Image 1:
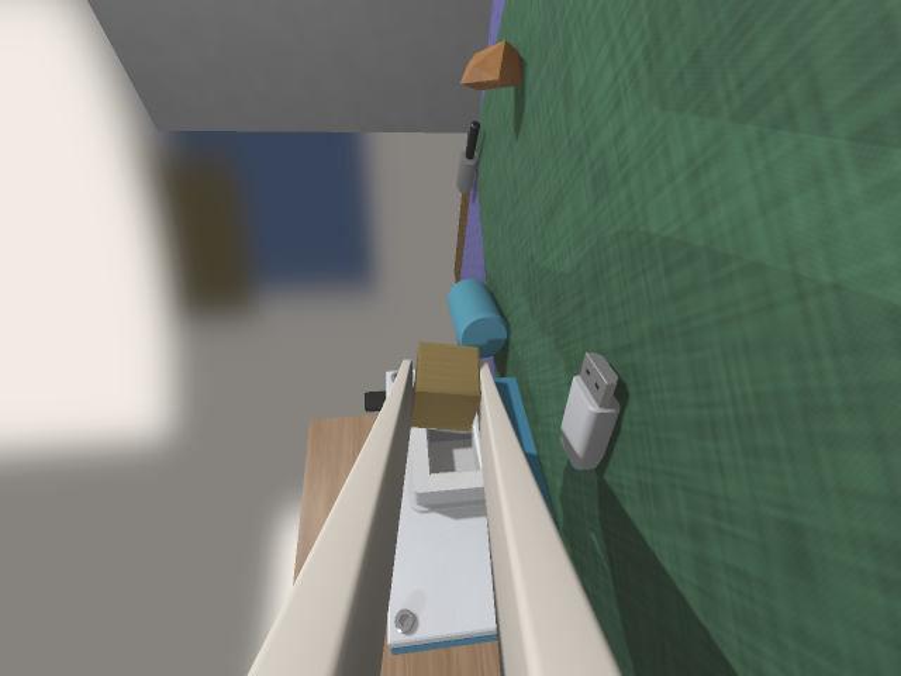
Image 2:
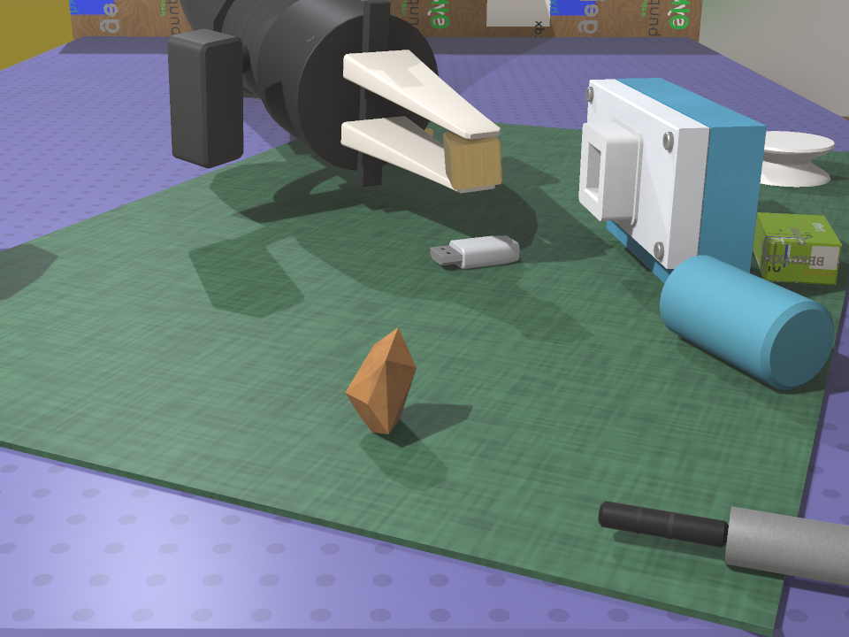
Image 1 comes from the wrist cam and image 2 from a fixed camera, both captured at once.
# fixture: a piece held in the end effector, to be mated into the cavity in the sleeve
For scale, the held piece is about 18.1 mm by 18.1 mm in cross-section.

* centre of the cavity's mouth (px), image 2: (591, 171)
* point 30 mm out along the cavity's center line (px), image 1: (458, 406)
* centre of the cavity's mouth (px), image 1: (453, 447)
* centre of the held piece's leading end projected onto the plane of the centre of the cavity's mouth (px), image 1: (437, 460)
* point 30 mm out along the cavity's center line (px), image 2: (519, 173)
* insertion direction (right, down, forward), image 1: [-0.05, 0.68, 0.73]
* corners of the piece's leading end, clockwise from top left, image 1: (416, 382), (465, 387), (466, 430), (413, 426)
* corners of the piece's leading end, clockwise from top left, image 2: (491, 128), (500, 141), (502, 181), (493, 167)
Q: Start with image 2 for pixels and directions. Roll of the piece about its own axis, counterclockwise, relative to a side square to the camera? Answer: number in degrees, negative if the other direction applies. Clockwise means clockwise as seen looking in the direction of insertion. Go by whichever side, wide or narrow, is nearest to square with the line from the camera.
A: -20.4
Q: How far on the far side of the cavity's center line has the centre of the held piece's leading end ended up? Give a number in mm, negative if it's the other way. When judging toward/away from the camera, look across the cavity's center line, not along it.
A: +3.1
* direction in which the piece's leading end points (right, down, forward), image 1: [-0.14, 0.68, 0.72]
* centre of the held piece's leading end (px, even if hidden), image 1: (440, 405)
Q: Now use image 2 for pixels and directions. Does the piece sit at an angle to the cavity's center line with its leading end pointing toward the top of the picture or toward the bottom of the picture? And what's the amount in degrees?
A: up, 5.4°
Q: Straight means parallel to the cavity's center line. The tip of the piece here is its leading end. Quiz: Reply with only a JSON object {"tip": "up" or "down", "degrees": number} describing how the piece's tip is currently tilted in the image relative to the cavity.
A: {"tip": "up", "degrees": 5.4}
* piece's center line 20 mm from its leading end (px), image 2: (448, 161)
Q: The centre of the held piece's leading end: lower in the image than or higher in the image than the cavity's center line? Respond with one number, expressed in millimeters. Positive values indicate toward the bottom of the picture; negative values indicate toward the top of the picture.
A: -7.7
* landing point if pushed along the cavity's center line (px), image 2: (589, 152)
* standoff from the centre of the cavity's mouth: 38.4 mm
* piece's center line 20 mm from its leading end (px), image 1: (449, 366)
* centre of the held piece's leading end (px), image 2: (497, 154)
